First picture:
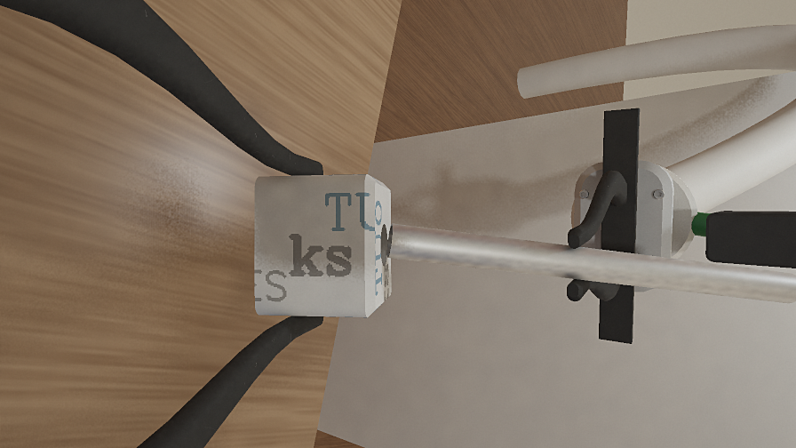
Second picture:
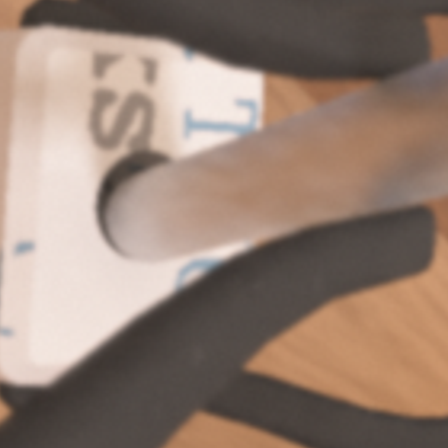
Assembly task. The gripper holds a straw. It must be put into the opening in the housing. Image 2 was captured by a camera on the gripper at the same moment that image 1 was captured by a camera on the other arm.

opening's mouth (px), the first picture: x=384, y=245
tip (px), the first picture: x=389, y=240
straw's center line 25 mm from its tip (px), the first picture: x=473, y=250
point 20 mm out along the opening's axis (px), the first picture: x=454, y=245
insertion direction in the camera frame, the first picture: [-0.99, 0.01, 0.14]
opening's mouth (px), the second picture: x=145, y=205
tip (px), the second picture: x=152, y=217
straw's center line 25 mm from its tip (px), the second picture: x=237, y=191
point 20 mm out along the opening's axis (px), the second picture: x=258, y=210
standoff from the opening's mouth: 1.6 mm
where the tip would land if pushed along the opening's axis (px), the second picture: x=144, y=217
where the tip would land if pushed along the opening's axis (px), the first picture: x=384, y=240
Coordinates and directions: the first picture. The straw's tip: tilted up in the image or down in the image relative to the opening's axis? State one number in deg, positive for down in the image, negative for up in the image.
-7
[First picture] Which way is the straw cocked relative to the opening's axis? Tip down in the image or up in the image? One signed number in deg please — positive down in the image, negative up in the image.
-7
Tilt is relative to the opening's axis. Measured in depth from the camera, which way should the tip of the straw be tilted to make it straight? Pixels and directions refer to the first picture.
Away from the camera
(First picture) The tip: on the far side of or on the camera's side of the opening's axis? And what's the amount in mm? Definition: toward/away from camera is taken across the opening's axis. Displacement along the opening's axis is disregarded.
0.1 mm to the far side
